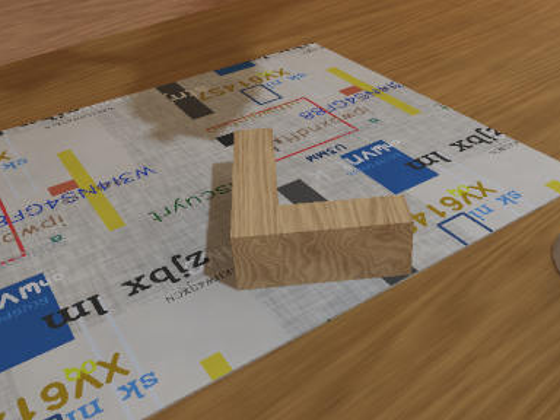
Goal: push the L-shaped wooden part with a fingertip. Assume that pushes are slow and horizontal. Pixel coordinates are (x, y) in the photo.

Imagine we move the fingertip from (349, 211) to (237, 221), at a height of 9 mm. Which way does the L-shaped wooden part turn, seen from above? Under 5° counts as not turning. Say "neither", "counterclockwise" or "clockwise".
counterclockwise
